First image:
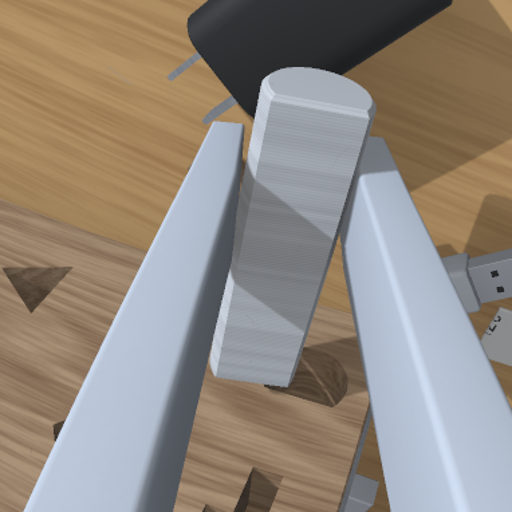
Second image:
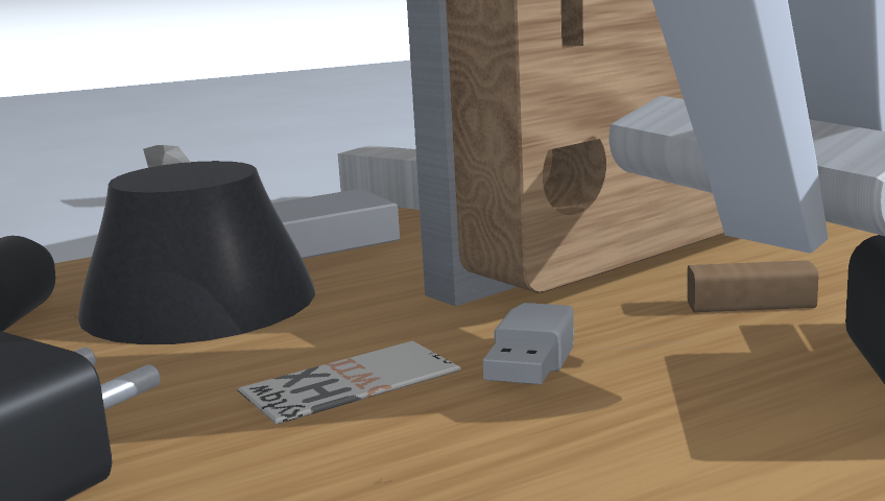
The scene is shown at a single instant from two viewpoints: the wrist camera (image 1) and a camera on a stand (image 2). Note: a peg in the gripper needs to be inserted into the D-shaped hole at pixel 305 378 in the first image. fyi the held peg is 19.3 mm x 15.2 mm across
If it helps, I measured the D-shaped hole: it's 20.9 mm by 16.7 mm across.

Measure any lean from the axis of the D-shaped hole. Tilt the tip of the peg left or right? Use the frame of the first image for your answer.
Right

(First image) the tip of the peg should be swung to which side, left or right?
right

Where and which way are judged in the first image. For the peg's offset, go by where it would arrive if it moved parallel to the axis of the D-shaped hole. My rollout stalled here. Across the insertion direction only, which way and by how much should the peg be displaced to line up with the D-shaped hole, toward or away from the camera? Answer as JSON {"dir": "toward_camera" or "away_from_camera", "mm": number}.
{"dir": "away_from_camera", "mm": 6.2}

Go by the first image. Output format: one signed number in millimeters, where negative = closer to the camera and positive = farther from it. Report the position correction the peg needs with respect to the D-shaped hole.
6.2

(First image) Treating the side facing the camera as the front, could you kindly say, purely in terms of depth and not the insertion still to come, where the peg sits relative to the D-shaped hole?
In front of it

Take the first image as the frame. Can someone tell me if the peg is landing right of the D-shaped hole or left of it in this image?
It's landing left of it.

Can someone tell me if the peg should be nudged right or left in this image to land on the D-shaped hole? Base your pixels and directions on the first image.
It should be nudged right.

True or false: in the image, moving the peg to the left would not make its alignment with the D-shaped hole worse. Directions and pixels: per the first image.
False

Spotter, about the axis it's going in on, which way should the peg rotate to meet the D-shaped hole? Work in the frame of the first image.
Clockwise

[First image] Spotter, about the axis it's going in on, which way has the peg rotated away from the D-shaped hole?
Counterclockwise

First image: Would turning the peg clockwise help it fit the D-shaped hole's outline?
Yes.
